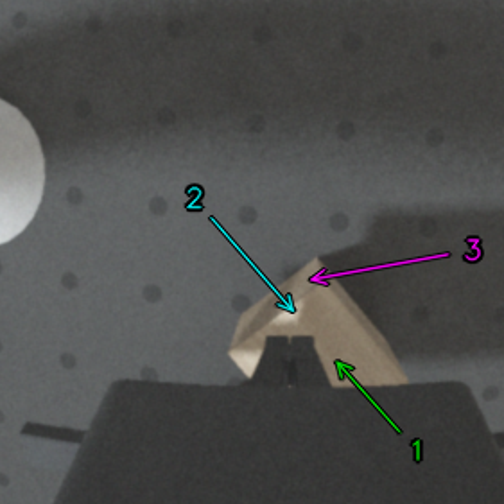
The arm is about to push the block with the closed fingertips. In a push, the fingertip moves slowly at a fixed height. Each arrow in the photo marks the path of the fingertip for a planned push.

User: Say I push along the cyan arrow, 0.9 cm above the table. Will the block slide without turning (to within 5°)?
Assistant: Yes.
